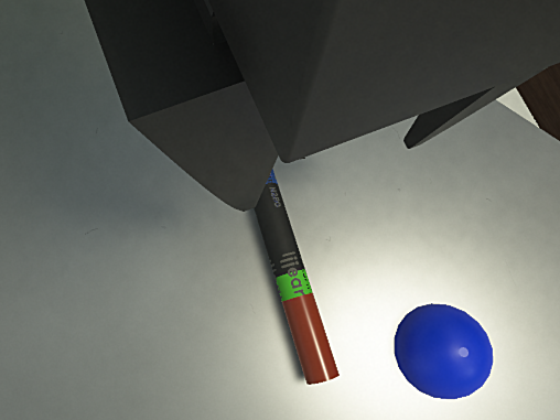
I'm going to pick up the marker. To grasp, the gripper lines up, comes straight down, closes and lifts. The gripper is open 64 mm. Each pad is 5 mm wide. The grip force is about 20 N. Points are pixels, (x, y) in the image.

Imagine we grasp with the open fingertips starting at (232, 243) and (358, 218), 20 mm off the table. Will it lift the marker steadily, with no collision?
No
